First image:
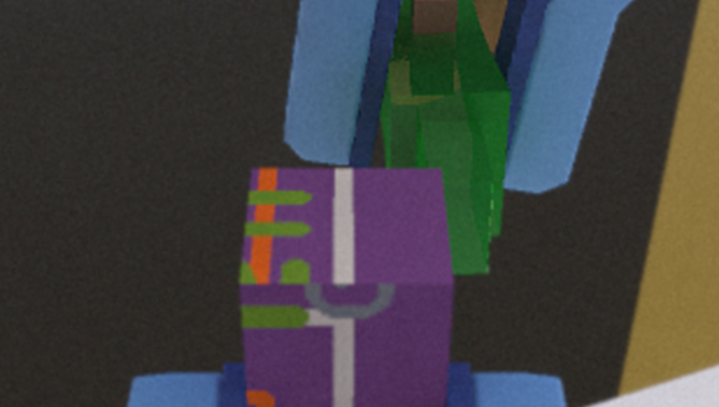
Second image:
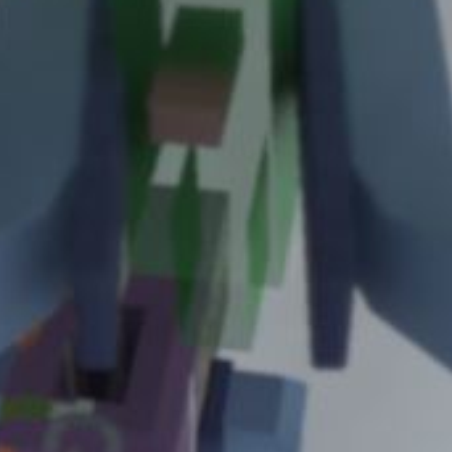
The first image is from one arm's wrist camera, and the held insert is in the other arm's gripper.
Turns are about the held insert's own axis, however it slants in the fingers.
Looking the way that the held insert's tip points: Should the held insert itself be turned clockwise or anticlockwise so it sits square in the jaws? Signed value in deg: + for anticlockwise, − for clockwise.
+10
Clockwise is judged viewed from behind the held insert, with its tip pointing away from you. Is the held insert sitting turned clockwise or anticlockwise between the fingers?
clockwise
